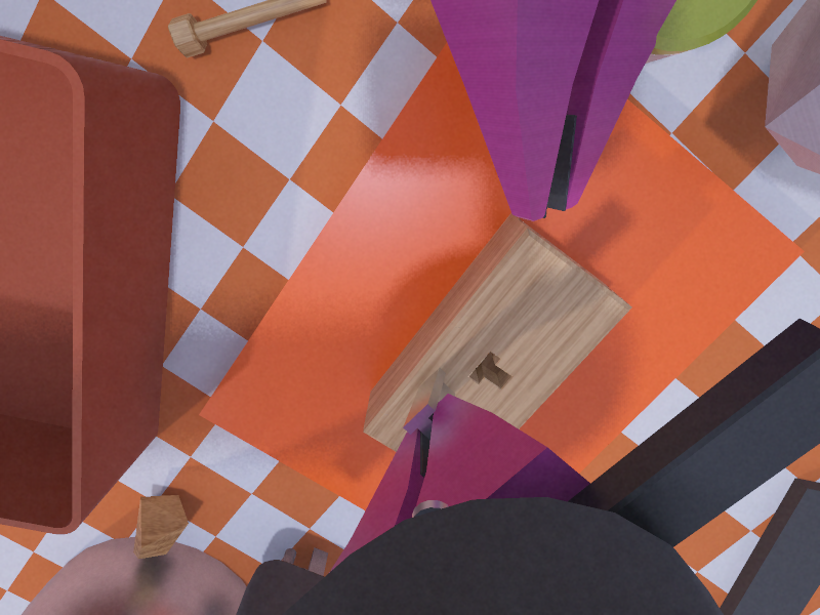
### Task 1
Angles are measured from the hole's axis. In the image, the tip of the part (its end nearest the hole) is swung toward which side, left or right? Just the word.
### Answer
right
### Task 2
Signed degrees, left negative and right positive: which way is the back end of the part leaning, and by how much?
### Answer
-6°
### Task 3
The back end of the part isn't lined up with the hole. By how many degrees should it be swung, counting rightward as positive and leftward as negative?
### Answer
+6°
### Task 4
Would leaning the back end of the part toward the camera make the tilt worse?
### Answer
Yes
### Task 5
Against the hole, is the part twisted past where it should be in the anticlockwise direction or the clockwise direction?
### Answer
clockwise
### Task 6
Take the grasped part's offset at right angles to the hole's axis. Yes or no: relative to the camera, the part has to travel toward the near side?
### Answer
Yes
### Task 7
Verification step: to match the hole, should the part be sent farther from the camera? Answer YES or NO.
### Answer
NO
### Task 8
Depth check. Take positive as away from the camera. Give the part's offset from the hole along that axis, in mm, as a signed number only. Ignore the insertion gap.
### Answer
+1
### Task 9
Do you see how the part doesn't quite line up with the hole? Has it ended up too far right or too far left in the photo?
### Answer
It's ended up too far left.
